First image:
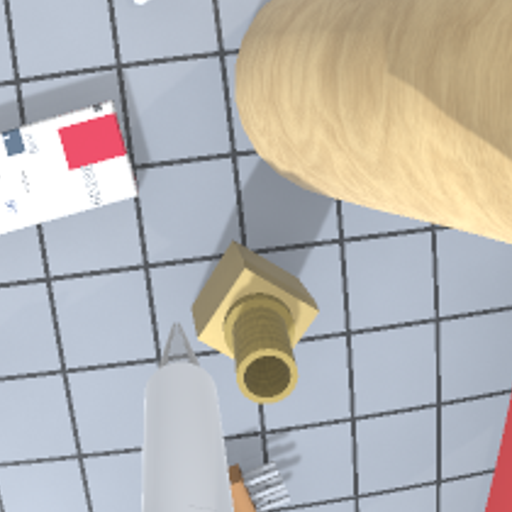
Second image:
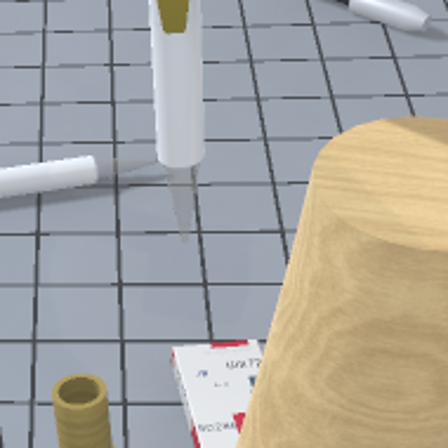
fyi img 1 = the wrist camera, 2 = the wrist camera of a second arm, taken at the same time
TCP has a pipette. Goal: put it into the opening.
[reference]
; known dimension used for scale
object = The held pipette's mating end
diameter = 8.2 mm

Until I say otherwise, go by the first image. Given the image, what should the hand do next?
Swing the pipette's tail end 3 degrees left, pivoting on its tip. Move the pipette 1.63 cm right and 2.67 cm farther from the camera. Then slide it straight in.

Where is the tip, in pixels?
[176, 327]

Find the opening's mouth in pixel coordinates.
[267, 377]

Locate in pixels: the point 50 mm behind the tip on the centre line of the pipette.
[187, 502]

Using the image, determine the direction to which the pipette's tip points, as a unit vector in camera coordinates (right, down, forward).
[-0.02, -0.33, 0.94]

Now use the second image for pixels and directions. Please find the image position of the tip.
[184, 241]

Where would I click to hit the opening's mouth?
[79, 390]

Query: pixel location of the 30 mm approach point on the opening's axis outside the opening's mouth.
[67, 291]

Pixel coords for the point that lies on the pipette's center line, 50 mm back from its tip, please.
[176, 48]

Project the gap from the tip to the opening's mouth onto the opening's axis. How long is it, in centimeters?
3.03 cm

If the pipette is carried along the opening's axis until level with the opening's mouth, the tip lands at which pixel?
[188, 342]

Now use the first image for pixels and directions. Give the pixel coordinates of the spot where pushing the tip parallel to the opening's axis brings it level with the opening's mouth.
[180, 267]

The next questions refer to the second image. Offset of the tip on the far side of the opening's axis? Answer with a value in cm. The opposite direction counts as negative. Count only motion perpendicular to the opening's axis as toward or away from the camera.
1.52

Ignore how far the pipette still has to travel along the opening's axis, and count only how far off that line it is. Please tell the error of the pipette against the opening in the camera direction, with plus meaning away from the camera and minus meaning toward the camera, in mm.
+15.2 mm
